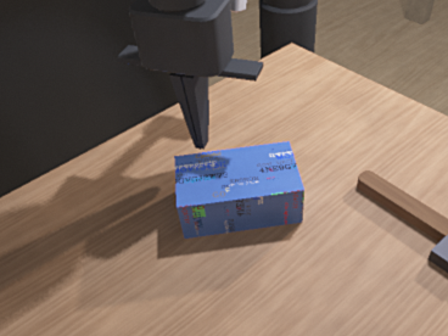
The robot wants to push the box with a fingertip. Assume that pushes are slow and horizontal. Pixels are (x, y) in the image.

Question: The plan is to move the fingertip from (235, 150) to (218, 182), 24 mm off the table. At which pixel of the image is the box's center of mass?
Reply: (238, 188)

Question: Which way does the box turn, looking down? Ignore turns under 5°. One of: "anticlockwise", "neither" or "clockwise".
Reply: anticlockwise
